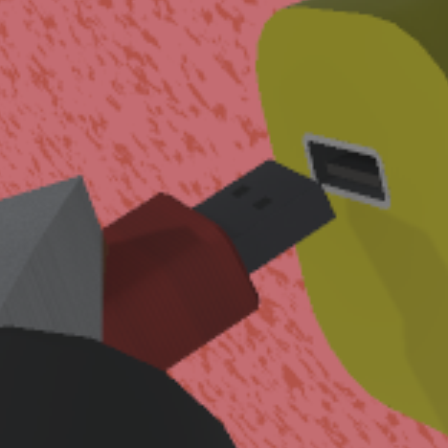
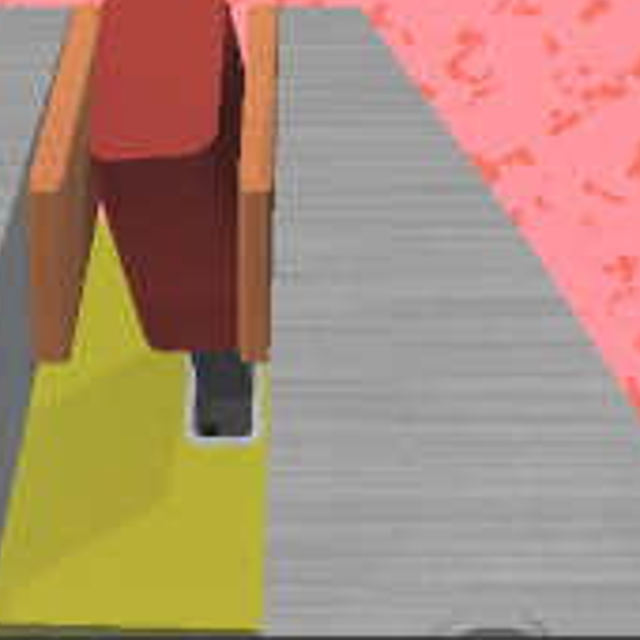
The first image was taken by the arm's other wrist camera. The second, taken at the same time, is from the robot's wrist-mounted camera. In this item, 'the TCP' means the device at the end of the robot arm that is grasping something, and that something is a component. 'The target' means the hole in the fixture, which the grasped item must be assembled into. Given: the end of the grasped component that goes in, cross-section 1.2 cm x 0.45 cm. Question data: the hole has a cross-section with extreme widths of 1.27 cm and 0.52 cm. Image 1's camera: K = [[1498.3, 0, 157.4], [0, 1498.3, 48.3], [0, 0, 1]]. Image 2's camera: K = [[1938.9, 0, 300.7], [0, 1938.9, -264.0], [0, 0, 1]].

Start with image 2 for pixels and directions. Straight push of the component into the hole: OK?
Not yet. Tilt the component's rear end 13 degrees to the right and 7 degrees nearer to the camera, pivoting on its tip. Then guide it straight in.
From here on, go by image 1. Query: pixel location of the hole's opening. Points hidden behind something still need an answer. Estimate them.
(345, 169)
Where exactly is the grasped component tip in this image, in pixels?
(302, 186)
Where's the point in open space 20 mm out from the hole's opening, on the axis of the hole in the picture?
(193, 239)
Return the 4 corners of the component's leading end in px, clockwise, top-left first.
(269, 157), (321, 182), (338, 218), (285, 190)
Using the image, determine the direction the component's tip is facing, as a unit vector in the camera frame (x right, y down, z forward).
[0.83, -0.50, 0.26]
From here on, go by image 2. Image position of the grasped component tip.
(231, 339)
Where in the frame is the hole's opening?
(224, 368)
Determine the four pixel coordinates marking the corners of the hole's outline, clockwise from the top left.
(198, 302), (254, 304), (251, 437), (193, 435)
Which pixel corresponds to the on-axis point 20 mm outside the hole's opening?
(237, 263)
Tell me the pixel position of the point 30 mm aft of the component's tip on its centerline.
(173, 122)
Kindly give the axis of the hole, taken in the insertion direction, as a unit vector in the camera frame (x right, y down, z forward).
[-0.08, 0.68, 0.73]
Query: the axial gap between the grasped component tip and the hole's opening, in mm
5.7 mm
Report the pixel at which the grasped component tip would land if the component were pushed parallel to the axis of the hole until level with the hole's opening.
(227, 367)
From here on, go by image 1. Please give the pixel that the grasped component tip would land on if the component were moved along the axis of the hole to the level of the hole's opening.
(344, 167)
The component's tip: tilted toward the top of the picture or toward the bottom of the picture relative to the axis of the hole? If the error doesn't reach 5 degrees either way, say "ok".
Up
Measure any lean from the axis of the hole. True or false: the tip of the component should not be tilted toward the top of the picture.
True
